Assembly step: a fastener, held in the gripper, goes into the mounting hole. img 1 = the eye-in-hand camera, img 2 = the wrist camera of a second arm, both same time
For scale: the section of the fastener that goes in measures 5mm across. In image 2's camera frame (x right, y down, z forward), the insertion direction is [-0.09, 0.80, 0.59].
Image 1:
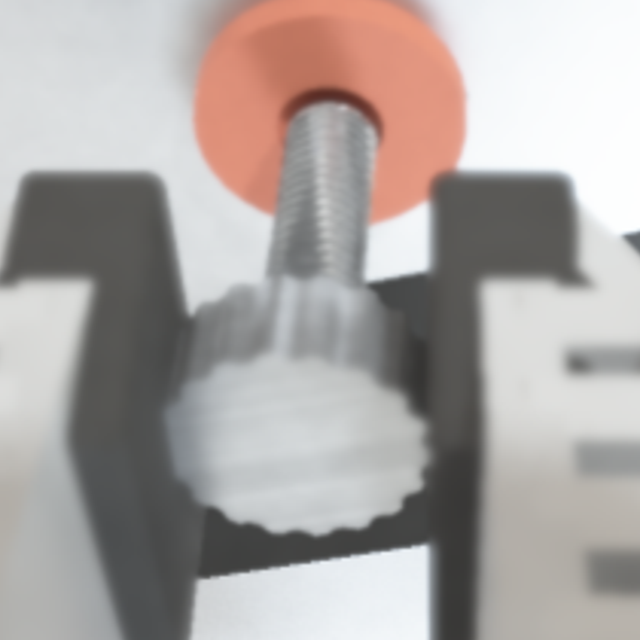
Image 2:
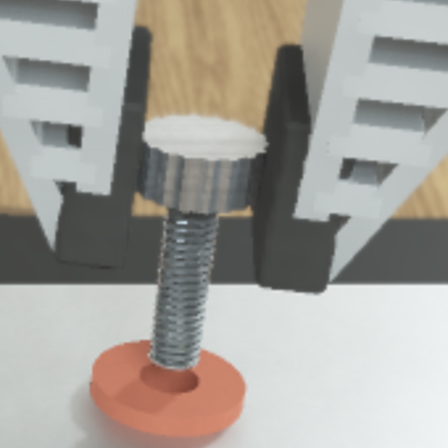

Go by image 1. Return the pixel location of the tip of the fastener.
(331, 139)

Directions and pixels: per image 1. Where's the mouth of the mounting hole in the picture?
(330, 129)

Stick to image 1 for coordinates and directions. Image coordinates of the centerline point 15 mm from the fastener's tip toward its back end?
(308, 337)

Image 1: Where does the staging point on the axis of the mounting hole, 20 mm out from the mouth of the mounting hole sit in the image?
(312, 414)

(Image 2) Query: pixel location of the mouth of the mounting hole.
(169, 377)

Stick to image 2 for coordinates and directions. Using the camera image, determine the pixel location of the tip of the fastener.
(173, 359)

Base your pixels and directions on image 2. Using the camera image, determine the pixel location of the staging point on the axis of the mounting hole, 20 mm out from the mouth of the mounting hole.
(201, 184)

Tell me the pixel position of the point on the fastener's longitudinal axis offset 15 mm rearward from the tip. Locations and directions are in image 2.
(192, 212)

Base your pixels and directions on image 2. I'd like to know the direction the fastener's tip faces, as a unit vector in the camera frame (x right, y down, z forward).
[-0.06, 0.84, 0.54]

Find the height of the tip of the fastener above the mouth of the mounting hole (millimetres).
1.6

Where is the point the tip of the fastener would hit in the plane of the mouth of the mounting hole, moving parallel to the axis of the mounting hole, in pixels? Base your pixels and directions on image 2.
(170, 374)

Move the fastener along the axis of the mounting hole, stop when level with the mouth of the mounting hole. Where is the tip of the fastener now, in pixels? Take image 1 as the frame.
(332, 119)

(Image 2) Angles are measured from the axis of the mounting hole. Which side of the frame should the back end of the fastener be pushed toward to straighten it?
Right

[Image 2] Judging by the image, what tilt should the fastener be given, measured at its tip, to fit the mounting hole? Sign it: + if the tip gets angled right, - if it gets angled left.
-2°

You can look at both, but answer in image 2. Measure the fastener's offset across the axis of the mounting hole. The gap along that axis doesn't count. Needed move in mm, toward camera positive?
0.7 mm

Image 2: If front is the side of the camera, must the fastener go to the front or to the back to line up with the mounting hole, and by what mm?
To the front, 0.7 mm.

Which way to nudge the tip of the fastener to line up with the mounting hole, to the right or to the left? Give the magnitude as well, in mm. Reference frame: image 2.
0.1 mm left

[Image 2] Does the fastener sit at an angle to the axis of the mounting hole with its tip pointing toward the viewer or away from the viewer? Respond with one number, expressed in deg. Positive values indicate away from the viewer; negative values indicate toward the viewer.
-3

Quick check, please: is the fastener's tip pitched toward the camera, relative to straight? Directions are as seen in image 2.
Yes
